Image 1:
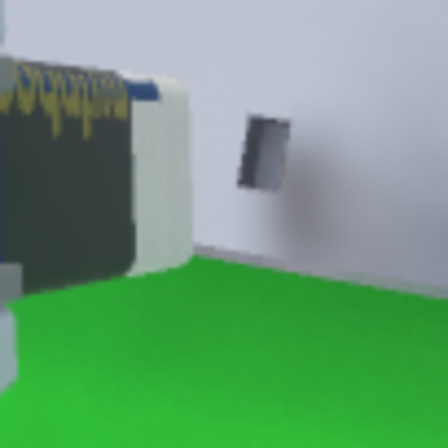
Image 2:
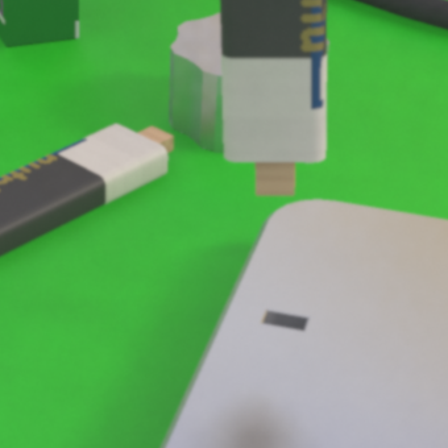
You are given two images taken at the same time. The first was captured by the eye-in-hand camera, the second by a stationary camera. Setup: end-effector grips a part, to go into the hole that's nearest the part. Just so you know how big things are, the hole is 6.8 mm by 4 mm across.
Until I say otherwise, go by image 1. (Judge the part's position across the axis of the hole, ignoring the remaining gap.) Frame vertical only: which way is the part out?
Toward the bottom
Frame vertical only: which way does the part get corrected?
Toward the top
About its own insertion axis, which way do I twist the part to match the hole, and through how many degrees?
Clockwise, through 11 degrees.
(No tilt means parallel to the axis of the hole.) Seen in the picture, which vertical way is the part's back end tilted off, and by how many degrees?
Down, 4°
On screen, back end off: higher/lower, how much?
Lower, 4°
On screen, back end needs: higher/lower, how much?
Higher, 4°
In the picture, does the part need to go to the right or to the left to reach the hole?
It needs to go to the right.
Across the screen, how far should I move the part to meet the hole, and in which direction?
2.7 mm to the right
